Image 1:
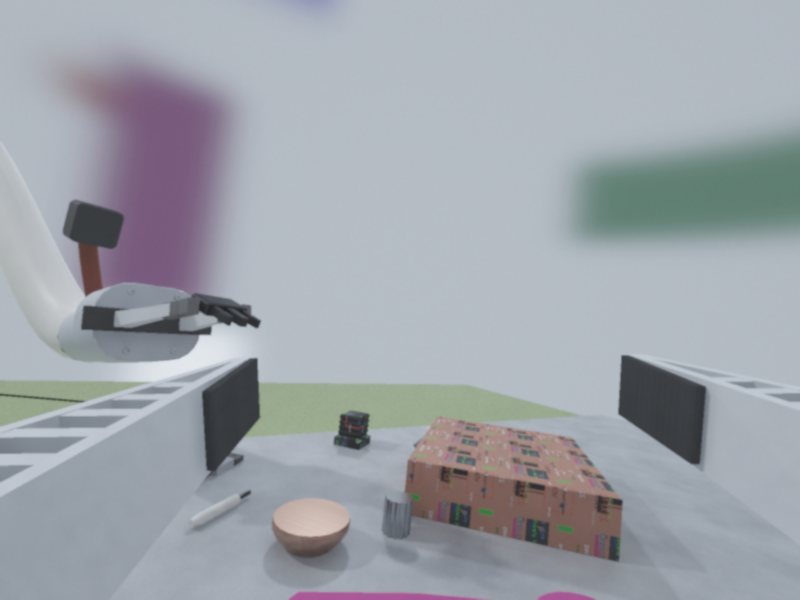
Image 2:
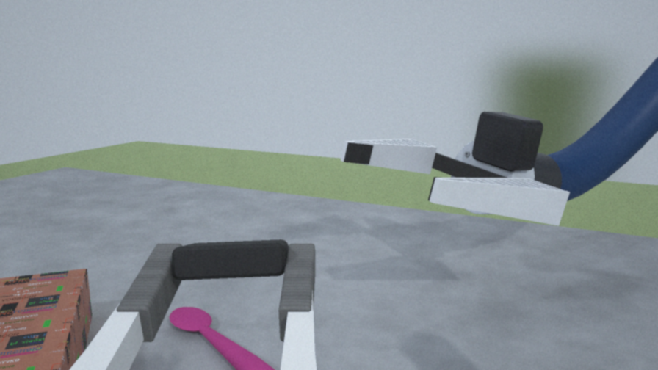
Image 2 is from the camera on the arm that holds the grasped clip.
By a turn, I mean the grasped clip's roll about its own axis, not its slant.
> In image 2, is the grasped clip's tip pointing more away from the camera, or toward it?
away

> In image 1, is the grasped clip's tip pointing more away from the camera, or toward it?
toward
